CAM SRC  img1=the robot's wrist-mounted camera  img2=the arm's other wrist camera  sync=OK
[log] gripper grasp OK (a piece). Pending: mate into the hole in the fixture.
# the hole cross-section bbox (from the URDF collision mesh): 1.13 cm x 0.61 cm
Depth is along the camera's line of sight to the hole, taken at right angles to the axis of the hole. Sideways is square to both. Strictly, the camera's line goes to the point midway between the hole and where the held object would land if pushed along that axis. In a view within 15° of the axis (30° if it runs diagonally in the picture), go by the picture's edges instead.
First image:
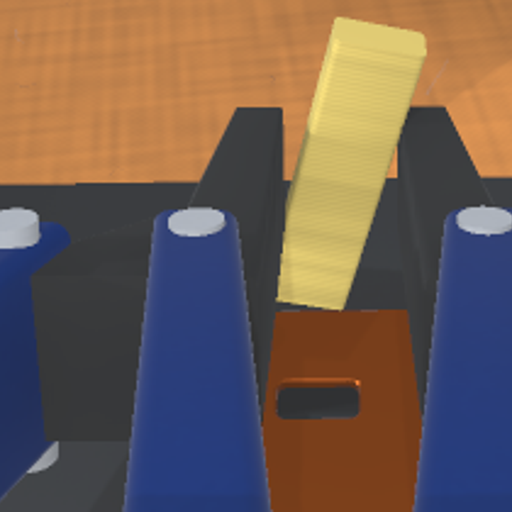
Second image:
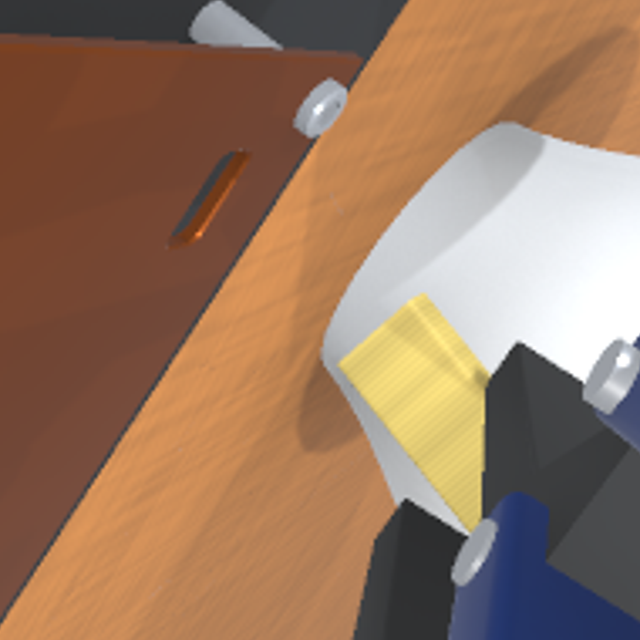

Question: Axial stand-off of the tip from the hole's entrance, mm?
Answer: 21.5 mm

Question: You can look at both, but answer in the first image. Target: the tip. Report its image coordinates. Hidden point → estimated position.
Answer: (305, 291)

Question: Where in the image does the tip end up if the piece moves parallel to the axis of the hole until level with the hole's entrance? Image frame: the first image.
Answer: (310, 398)

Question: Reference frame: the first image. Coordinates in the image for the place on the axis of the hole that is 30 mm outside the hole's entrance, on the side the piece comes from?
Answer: (310, 242)

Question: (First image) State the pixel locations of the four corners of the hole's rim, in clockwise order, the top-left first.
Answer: (277, 380), (359, 379), (359, 416), (275, 418)

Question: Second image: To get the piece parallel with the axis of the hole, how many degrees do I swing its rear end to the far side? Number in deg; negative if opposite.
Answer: -7.7

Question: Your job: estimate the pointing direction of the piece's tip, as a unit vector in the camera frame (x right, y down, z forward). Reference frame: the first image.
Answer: [-0.23, 0.79, 0.56]

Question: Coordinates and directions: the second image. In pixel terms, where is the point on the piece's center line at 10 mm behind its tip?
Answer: (448, 412)

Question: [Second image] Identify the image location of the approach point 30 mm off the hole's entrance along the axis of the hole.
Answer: (445, 393)

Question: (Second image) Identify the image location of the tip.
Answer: (381, 328)

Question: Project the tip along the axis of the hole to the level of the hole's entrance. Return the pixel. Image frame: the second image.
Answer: (213, 192)

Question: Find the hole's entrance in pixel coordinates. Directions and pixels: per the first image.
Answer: (317, 398)

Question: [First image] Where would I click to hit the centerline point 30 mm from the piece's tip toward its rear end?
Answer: (361, 99)

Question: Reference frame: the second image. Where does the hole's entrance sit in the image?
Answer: (209, 199)

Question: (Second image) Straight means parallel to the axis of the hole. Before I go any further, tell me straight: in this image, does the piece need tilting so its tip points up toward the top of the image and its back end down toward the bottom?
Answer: No

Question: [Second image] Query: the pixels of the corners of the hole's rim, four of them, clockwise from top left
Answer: (224, 154), (253, 151), (194, 243), (163, 249)

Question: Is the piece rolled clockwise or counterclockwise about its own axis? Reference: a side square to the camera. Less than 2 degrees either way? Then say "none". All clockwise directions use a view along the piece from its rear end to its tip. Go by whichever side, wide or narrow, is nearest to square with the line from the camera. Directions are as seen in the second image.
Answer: counterclockwise

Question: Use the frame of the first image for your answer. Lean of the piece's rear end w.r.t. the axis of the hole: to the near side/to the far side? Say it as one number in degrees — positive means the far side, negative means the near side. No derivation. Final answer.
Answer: 2.1

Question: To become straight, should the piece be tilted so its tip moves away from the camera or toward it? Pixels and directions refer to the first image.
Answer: It should be tilted so its tip moves away from the camera.

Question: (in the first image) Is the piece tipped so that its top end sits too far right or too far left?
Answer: right

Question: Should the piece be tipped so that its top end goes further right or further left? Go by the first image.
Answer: left
